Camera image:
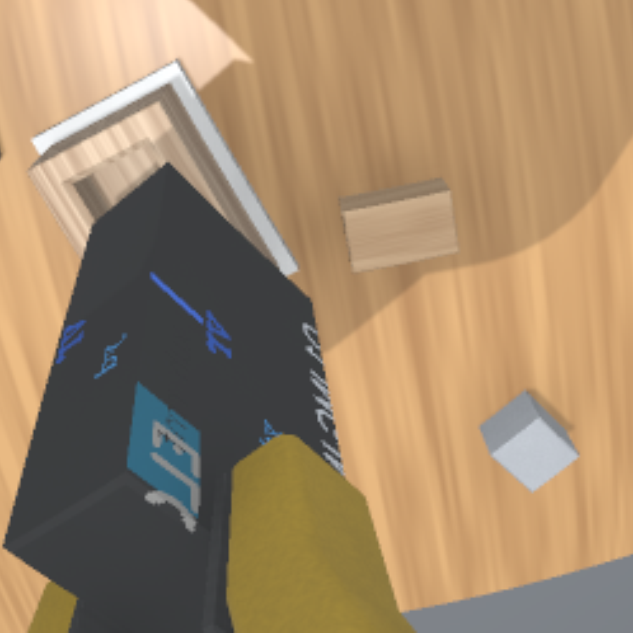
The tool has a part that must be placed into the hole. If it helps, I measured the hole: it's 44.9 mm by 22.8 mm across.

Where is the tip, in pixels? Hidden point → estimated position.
(203, 262)

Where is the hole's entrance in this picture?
(152, 240)

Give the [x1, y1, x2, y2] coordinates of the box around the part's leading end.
[98, 165, 305, 348]

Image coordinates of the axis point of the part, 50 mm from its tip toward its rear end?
(199, 415)

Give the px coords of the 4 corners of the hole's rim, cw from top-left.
(70, 186), (145, 146), (234, 291), (159, 326)

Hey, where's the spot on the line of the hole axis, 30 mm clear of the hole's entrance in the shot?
(135, 286)

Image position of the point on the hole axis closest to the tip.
(124, 315)

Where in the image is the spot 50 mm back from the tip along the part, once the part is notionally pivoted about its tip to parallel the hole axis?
(179, 382)

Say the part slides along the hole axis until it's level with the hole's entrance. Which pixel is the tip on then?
(217, 194)

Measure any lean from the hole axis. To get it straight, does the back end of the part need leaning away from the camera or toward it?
Toward the camera

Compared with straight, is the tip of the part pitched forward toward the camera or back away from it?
The tip is pitched forward toward the camera.

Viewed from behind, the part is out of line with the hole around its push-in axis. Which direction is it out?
Counterclockwise

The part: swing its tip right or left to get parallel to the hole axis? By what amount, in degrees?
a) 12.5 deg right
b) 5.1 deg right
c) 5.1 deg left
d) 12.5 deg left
b

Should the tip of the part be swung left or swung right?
It should be swung right.

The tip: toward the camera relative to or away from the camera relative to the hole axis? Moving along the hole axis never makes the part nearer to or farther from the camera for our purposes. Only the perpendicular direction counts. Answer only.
Toward

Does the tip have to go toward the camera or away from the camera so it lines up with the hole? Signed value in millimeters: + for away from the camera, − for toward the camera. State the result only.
17.2
